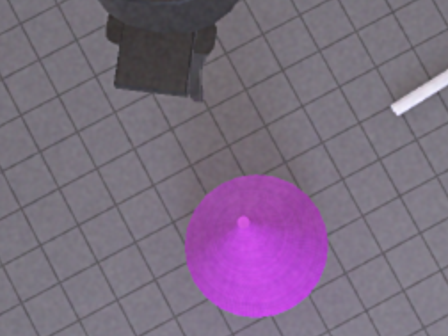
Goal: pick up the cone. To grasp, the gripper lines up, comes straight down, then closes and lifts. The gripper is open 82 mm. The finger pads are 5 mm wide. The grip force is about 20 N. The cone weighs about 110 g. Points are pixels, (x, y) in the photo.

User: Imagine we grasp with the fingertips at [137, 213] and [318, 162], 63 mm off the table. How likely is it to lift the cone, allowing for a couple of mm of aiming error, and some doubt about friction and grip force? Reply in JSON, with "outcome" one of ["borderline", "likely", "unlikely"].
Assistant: {"outcome": "unlikely"}
